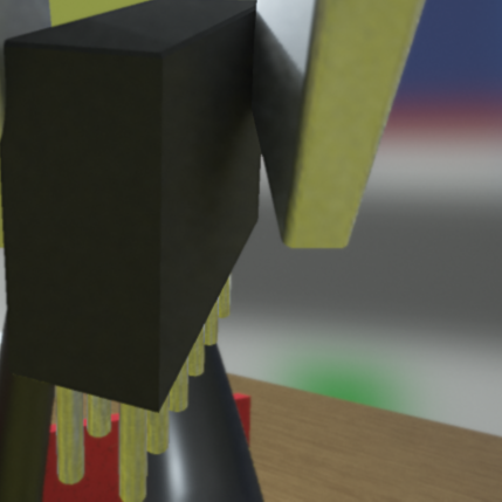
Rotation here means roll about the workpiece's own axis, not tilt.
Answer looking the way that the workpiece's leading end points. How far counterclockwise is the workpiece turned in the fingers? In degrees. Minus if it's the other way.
-20

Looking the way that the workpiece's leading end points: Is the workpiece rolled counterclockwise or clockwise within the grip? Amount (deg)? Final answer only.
Clockwise, 20°

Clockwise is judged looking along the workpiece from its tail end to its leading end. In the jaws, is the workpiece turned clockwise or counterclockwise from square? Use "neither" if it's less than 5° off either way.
Clockwise
